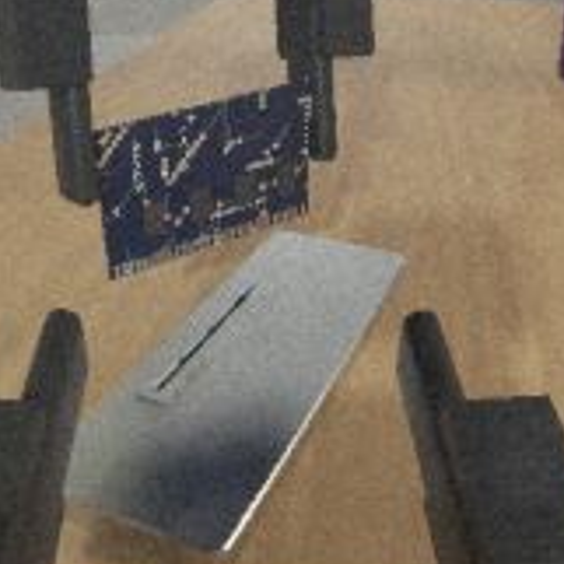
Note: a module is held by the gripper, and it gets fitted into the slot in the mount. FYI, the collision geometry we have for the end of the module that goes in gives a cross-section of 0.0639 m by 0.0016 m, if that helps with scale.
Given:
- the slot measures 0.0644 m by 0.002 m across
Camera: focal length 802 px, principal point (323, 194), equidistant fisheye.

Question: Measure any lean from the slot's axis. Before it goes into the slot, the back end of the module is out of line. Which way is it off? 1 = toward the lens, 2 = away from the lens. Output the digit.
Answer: 1

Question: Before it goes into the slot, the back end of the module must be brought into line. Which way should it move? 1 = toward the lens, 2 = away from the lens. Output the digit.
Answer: 2

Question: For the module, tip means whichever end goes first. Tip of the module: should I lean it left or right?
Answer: Left.

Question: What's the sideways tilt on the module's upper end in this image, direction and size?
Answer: Left, 3°

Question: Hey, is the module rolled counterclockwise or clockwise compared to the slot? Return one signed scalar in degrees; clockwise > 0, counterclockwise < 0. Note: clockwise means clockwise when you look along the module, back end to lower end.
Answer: +34

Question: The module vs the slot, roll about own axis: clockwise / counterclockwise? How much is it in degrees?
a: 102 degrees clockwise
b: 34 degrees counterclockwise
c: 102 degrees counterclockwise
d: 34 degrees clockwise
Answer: d

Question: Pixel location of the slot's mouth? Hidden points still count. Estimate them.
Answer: (210, 332)

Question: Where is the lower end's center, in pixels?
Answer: (213, 244)

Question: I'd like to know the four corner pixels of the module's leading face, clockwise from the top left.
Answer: (113, 276), (301, 213), (304, 215), (115, 279)

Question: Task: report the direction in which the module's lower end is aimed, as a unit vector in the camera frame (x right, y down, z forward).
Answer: [-0.02, 0.88, 0.47]

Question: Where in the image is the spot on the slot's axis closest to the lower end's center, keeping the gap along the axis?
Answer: (209, 246)

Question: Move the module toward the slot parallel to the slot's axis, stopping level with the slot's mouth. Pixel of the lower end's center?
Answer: (214, 330)
